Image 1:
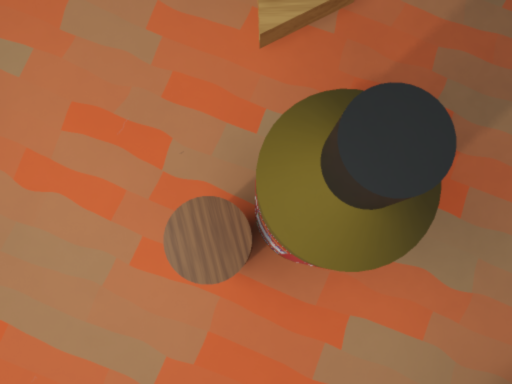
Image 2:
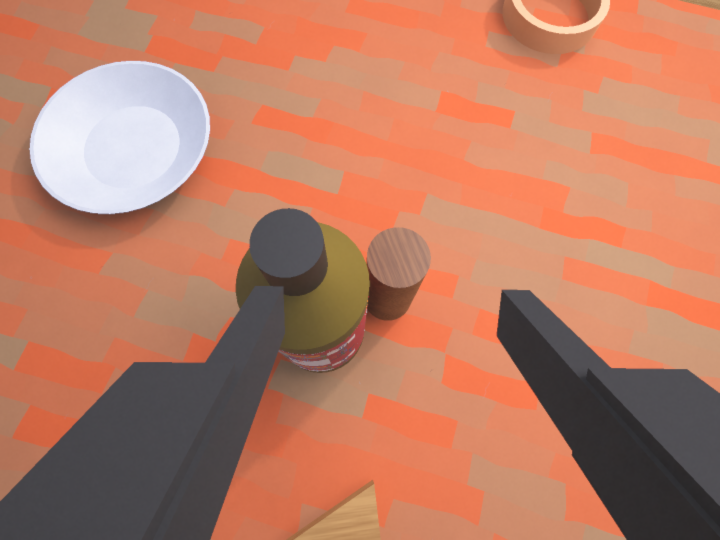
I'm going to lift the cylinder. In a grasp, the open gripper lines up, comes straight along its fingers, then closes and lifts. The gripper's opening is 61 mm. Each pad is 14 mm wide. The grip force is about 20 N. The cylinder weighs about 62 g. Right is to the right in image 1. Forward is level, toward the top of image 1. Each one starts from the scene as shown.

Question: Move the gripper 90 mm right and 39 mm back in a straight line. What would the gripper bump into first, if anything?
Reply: Nothing

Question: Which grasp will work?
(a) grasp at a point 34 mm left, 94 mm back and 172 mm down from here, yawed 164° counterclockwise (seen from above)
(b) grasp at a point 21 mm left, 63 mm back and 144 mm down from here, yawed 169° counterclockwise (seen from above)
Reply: (b)

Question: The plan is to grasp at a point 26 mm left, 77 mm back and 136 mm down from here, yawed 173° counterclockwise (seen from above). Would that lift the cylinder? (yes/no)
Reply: no

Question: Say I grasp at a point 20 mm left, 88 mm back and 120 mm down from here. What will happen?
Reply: A finger hits the bottle on the way in.

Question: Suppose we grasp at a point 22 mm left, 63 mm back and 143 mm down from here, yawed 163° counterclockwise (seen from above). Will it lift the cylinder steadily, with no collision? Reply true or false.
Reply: true

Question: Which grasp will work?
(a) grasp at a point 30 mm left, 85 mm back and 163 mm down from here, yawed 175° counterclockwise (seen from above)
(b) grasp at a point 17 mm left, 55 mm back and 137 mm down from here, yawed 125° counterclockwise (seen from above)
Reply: (b)

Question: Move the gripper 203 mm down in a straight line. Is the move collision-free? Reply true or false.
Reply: false
